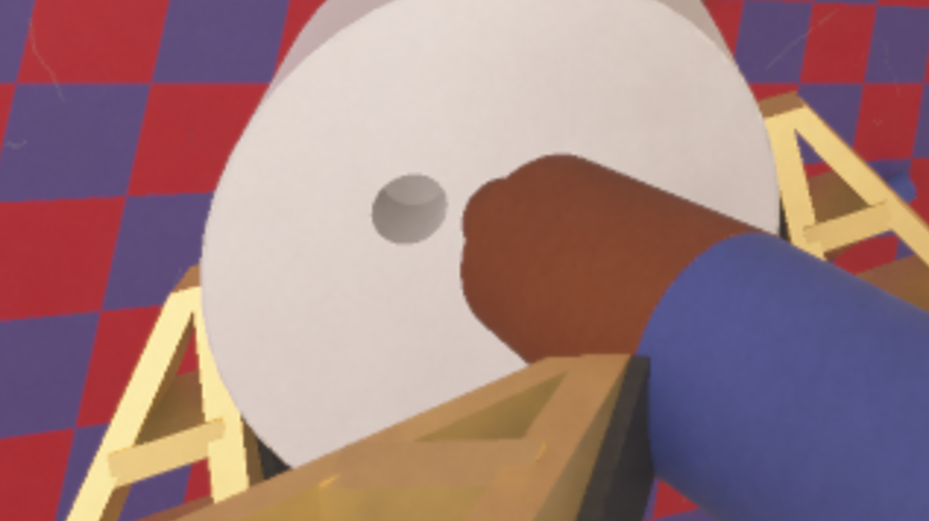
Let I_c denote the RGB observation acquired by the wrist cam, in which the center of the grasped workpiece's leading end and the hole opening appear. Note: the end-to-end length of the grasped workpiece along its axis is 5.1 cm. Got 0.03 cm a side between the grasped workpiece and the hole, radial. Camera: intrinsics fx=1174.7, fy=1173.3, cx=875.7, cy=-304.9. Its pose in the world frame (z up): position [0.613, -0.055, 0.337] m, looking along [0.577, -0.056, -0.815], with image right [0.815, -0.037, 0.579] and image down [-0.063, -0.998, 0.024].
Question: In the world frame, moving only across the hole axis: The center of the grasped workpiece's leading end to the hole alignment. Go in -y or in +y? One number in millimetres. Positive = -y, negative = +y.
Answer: 3.9
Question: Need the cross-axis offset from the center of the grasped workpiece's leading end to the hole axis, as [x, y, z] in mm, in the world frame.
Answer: [-5.9, -3.9, -1.9]
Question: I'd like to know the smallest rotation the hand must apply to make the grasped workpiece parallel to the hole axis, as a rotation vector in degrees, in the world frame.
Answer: [2, -28, 1]
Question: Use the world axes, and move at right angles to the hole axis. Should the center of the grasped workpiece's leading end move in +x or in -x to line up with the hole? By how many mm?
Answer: 5.9 mm -x
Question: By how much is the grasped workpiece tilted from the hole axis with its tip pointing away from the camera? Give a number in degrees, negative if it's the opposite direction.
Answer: 7
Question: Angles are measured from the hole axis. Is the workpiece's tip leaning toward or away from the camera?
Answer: It's leaning away from the camera.
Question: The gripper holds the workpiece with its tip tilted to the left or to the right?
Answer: The tip is tilted to the left.
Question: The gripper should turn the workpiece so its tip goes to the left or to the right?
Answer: So the tip goes to the right.
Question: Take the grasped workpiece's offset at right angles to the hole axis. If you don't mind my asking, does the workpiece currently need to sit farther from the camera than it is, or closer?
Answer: farther
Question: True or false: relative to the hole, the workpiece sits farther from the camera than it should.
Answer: False
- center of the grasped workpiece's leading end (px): [493, 213]
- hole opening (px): [409, 209]
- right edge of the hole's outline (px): [447, 208]
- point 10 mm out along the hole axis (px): [396, 279]
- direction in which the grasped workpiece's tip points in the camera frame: [-0.70, 0.03, 0.71]
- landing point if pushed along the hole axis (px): [496, 143]
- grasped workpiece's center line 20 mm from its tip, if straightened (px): [486, 399]
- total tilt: 28 deg
